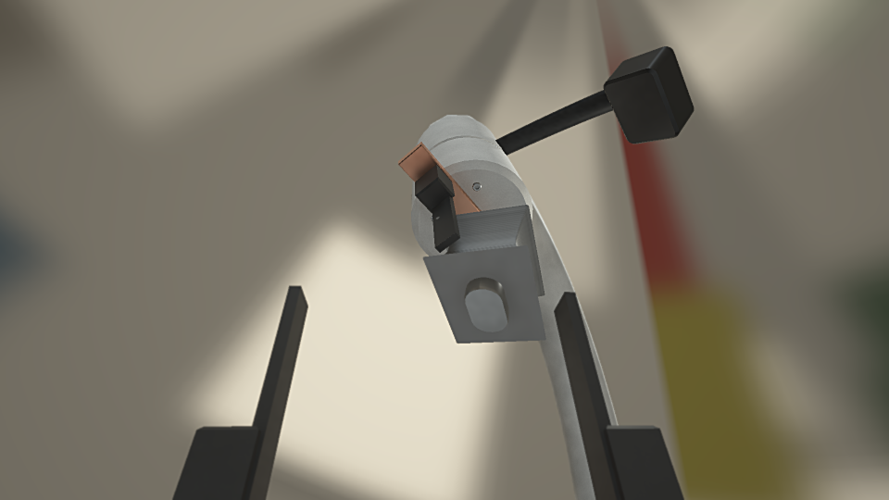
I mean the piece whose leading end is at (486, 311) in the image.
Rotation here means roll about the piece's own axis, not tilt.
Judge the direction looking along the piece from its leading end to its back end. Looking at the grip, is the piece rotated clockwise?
yes
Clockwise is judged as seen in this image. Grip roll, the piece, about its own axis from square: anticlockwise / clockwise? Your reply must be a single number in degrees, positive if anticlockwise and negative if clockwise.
-23
